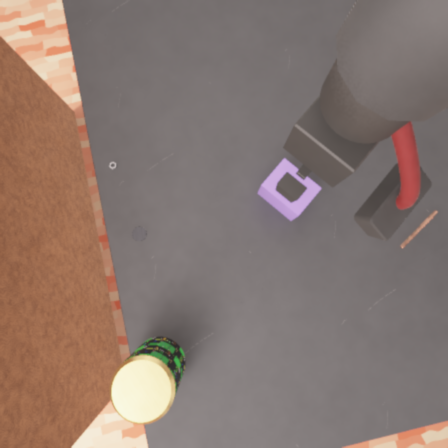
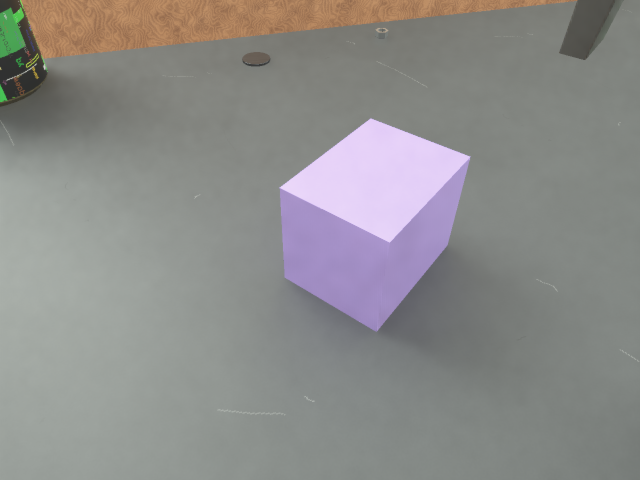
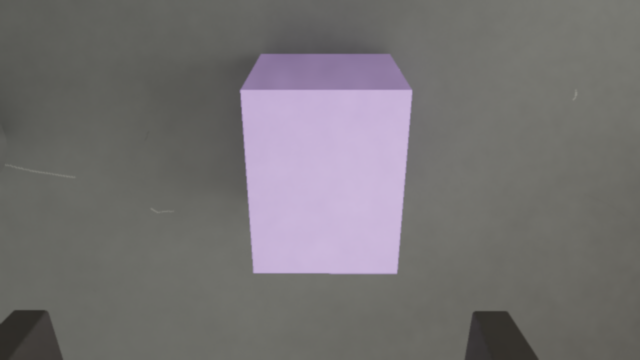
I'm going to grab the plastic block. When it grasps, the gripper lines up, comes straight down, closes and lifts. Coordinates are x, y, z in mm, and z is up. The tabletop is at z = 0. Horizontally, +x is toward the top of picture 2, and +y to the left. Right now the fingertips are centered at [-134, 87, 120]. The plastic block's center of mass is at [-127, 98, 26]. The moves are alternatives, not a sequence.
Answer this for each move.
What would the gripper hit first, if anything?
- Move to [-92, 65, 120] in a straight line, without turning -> Nothing
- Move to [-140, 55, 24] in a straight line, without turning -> The plastic block
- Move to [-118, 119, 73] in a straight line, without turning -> Nothing
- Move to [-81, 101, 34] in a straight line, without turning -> The plastic block
